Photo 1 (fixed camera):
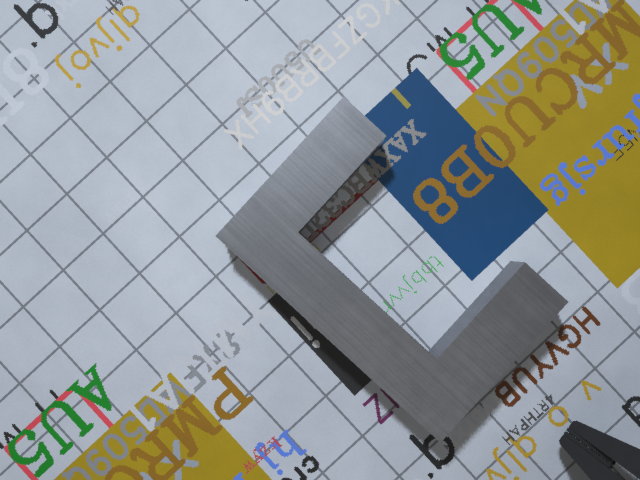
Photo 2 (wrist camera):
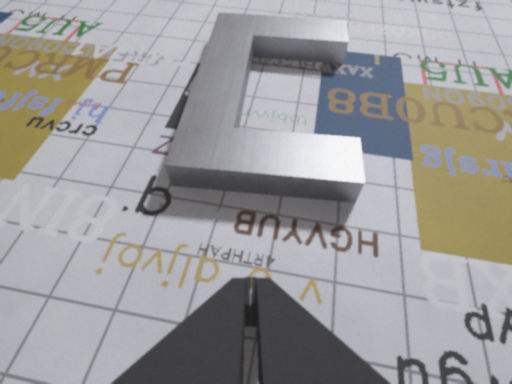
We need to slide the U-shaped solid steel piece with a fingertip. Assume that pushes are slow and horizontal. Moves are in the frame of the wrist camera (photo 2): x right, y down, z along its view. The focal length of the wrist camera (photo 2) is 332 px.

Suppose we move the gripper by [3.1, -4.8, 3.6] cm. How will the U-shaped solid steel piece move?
It slides, and turns counterclockwise by about 10° (seen from above).

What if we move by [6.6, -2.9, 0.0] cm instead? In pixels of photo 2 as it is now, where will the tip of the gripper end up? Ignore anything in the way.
[419, 212]

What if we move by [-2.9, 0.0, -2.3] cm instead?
[157, 306]
